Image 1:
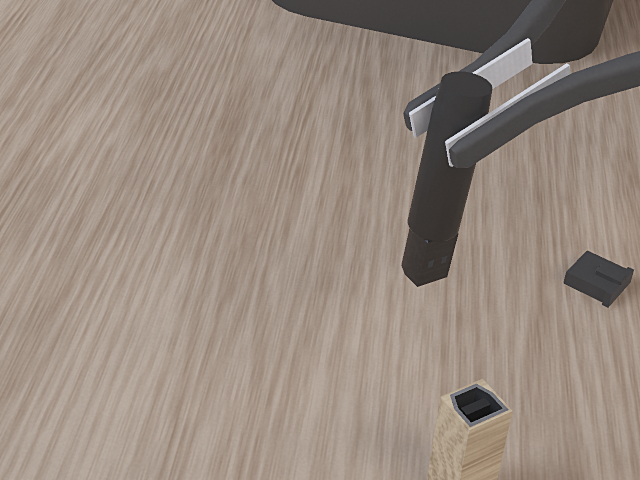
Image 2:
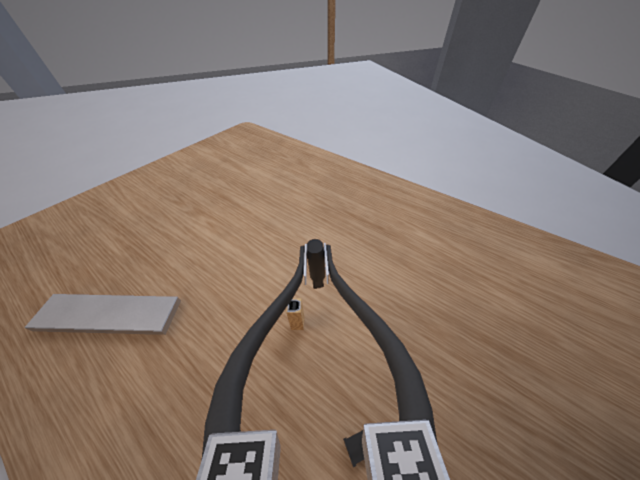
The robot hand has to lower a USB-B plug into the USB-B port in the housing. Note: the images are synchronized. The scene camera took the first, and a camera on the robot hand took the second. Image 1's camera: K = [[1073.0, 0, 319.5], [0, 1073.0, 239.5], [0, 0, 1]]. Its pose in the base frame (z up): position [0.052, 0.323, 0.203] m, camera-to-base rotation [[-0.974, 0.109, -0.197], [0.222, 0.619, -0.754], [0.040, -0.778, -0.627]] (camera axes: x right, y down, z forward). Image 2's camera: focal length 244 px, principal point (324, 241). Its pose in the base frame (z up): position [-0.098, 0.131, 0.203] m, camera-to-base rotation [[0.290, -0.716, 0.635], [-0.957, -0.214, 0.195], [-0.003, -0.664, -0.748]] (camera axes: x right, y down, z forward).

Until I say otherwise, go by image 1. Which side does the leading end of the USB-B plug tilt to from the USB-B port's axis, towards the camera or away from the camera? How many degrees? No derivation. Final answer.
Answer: 3° towards
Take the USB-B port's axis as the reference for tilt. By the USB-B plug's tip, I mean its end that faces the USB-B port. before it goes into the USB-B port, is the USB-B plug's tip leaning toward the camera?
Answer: yes
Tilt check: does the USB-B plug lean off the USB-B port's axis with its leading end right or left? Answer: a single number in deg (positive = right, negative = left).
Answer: -5
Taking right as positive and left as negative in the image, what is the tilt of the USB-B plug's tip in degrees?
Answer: -5°
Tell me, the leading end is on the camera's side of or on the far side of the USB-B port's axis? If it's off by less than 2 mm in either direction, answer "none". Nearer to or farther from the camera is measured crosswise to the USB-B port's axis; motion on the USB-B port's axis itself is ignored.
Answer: far side
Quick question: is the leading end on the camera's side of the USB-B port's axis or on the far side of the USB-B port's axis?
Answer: far side
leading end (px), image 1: (421, 272)
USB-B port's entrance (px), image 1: (476, 403)
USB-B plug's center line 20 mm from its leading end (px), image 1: (440, 195)
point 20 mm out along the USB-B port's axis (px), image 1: (489, 336)
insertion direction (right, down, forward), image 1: [-0.04, 0.78, 0.63]
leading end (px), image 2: (318, 283)
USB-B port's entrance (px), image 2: (294, 305)
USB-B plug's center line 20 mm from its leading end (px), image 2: (317, 269)
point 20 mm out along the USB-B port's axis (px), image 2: (291, 292)
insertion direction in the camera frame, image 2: [0.00, 0.66, 0.75]
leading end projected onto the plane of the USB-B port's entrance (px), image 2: (319, 300)
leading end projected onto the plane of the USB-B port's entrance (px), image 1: (411, 354)
